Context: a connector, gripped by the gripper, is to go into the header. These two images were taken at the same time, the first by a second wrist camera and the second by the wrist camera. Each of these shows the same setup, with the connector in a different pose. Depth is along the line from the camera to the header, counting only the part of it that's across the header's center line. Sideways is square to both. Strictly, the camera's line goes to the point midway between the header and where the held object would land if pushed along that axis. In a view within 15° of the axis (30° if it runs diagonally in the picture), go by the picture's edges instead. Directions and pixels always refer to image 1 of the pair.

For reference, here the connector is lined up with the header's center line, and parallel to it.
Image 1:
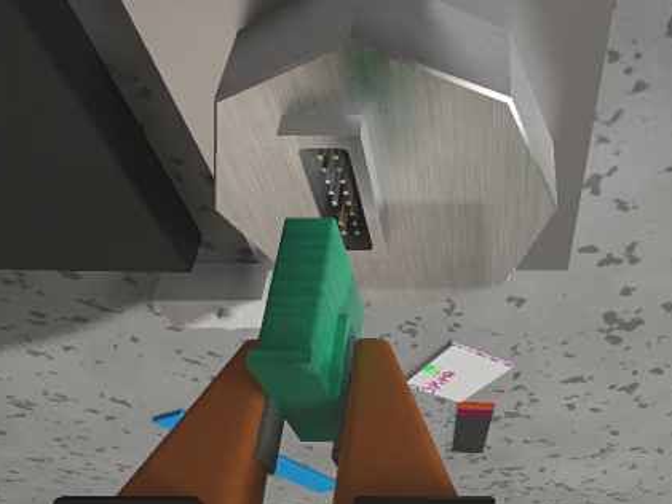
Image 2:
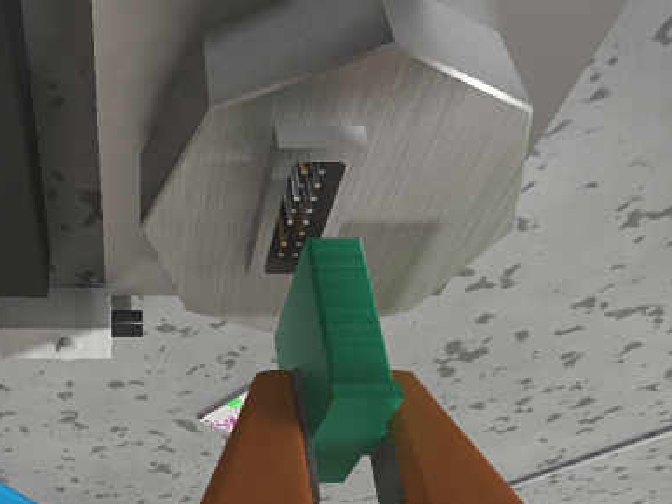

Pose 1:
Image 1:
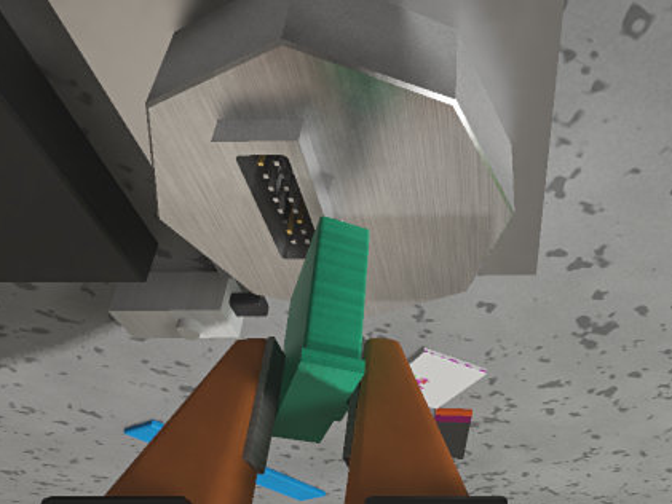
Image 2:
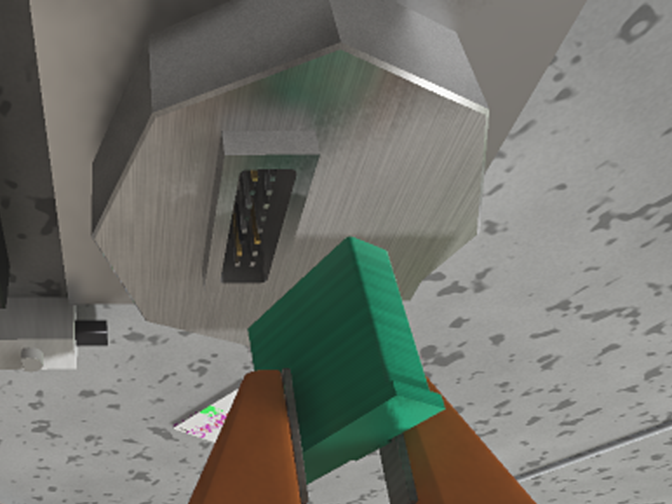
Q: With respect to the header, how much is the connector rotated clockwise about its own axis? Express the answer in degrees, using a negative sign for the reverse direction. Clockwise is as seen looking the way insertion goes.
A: 27
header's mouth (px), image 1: x=284, y=212

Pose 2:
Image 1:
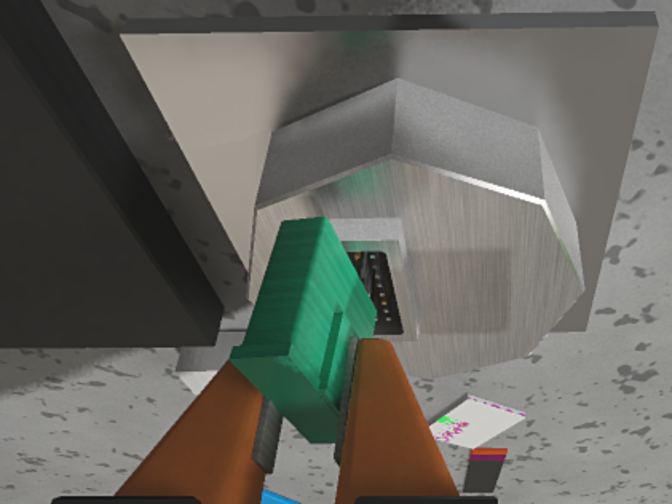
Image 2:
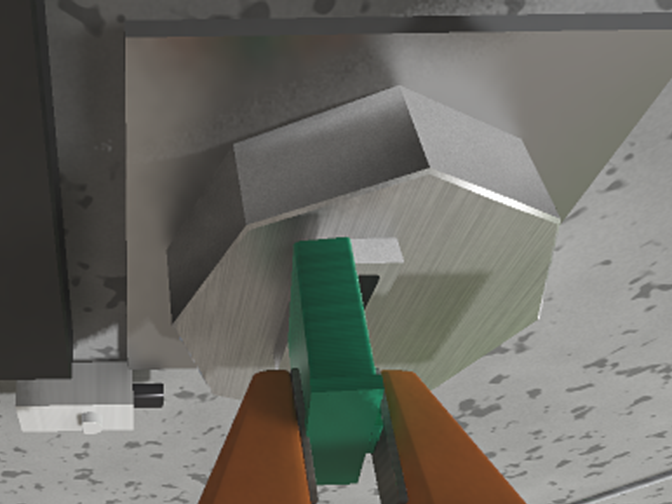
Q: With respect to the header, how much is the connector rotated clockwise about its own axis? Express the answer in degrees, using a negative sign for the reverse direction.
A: -10
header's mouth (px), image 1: x=373, y=297
